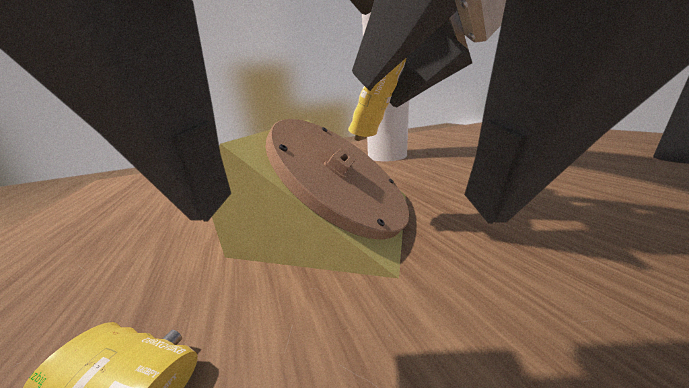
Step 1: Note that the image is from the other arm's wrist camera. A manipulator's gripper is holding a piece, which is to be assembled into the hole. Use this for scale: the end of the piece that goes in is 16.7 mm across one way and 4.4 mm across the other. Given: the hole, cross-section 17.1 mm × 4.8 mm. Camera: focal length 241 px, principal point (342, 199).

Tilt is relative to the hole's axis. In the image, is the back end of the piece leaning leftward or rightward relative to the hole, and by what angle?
Leftward, 14.9°
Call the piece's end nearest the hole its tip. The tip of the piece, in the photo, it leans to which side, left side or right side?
right
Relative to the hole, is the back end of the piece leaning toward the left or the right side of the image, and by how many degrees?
Toward the left side, 14.9 degrees
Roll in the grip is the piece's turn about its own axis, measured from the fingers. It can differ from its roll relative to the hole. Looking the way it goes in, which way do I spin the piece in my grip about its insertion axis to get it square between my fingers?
Clockwise
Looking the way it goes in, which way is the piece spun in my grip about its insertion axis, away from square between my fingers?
Counterclockwise
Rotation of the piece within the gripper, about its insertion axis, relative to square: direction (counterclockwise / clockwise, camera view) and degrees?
counterclockwise, 8.6°
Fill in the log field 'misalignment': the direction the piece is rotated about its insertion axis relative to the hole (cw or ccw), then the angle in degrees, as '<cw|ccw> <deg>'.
cw 16.3
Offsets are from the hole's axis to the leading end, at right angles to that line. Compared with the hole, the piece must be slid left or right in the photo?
Left
